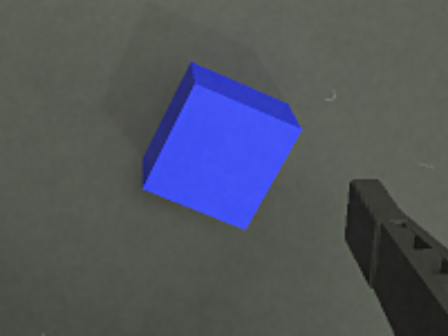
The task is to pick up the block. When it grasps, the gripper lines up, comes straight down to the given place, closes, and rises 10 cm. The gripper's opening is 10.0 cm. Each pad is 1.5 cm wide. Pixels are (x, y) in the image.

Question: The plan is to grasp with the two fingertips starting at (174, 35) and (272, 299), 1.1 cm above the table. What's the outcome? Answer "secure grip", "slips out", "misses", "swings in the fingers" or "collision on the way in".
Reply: secure grip
